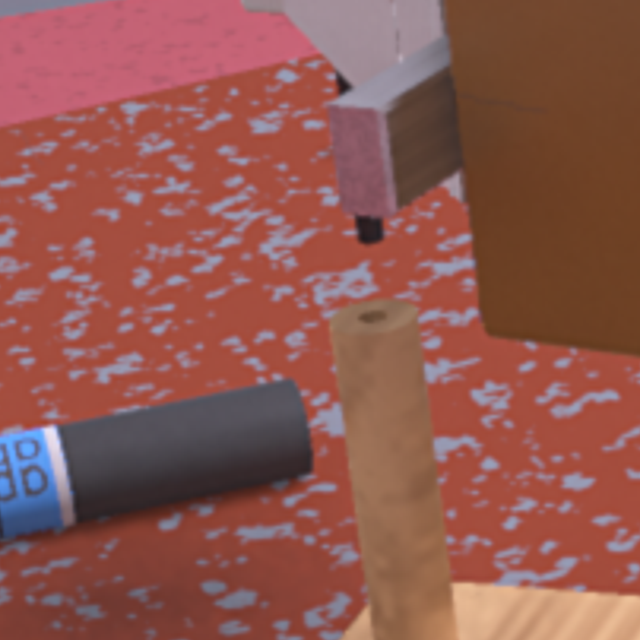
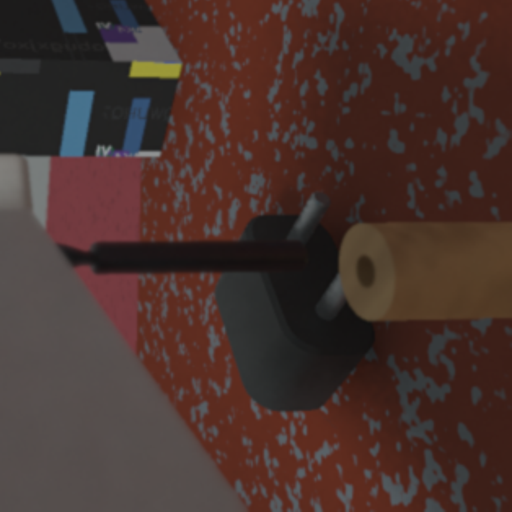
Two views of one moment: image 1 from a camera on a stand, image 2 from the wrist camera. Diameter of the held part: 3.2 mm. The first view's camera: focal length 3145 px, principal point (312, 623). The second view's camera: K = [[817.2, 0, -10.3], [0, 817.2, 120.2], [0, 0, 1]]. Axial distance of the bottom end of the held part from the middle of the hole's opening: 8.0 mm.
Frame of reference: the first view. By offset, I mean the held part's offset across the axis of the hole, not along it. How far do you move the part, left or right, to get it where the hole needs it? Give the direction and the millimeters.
0.9 mm left
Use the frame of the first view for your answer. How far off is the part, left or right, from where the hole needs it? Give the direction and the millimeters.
0.9 mm right
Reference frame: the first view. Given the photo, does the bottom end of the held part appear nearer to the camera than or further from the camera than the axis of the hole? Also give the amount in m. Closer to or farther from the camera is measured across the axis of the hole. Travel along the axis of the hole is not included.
further, 0.0024 m
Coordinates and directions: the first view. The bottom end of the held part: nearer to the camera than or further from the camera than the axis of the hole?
further
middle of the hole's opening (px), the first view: (373, 316)
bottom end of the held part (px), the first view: (371, 240)
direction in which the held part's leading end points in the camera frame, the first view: [0.13, 0.88, 0.46]
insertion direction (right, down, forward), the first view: [0.13, 0.88, 0.46]
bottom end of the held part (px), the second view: (301, 255)
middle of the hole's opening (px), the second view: (365, 271)
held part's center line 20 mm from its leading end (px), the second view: (107, 257)
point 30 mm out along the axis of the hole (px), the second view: (83, 275)
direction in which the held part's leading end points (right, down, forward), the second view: [0.99, 0.01, 0.13]
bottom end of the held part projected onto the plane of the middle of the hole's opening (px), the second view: (375, 254)
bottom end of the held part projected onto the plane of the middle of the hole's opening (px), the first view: (380, 307)
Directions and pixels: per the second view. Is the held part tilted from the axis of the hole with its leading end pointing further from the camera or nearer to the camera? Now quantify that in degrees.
0.0 degrees
